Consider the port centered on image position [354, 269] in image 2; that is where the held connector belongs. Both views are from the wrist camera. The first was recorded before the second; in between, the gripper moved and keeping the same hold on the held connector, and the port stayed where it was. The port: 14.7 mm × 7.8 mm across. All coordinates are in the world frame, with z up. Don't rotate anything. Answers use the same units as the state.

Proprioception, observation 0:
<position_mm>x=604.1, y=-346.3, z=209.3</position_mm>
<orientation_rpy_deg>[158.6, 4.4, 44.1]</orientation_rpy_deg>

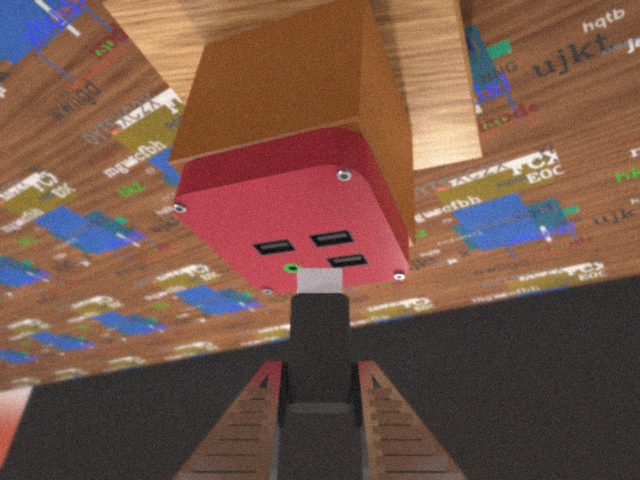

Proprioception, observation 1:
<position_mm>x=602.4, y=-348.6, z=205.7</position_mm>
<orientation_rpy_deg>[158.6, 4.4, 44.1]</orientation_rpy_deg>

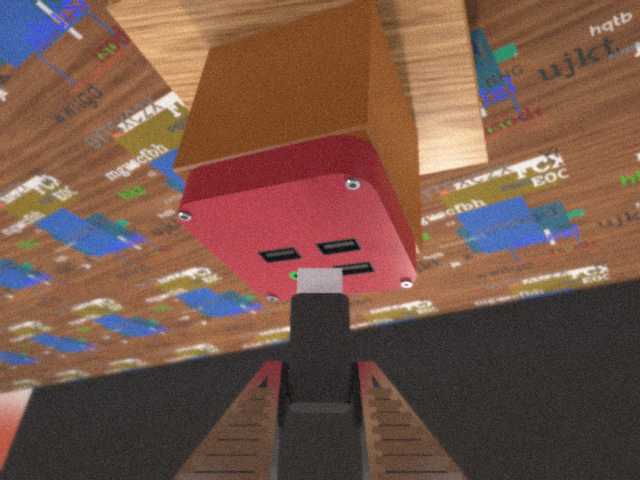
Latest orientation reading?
[158.6, 4.4, 44.1]
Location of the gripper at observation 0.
x=604.1, y=-346.3, z=209.3
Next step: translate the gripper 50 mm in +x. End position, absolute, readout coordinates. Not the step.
x=652.4, y=-348.6, z=205.7
